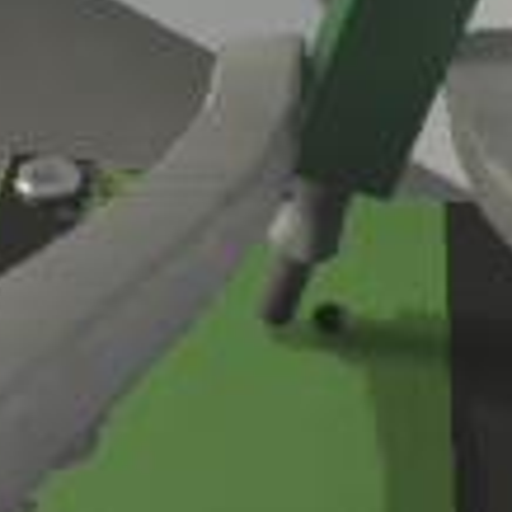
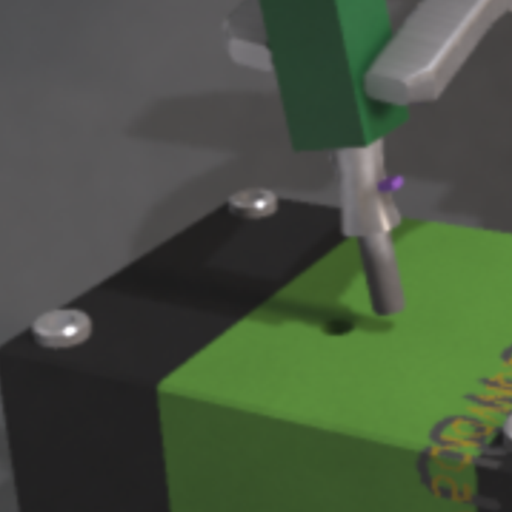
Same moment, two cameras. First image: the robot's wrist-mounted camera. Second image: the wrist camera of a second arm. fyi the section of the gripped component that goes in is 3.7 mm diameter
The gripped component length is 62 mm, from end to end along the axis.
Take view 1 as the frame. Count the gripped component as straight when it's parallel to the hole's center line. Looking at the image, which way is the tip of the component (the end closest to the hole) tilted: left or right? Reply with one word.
left
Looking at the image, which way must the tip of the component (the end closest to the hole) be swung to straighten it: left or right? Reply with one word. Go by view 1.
right
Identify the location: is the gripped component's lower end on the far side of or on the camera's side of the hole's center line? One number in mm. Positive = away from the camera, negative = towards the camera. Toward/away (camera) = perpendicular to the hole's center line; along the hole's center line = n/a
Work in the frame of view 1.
-2.5
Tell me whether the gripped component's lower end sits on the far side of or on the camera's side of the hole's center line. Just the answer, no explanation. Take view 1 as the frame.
Camera's side
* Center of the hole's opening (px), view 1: (332, 318)
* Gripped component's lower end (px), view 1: (274, 311)
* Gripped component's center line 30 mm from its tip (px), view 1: (373, 65)
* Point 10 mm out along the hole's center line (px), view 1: (344, 241)
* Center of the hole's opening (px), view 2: (337, 327)
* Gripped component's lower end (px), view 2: (389, 309)
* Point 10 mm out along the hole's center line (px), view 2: (332, 247)
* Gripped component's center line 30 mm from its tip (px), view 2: (333, 51)
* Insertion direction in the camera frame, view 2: [0.05, 0.93, 0.38]
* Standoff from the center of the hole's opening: 2.4 mm
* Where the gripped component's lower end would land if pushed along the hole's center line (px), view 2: (390, 328)
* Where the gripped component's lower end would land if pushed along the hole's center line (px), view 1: (271, 329)
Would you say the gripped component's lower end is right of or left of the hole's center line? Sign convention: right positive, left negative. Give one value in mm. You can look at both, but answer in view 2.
+6.0
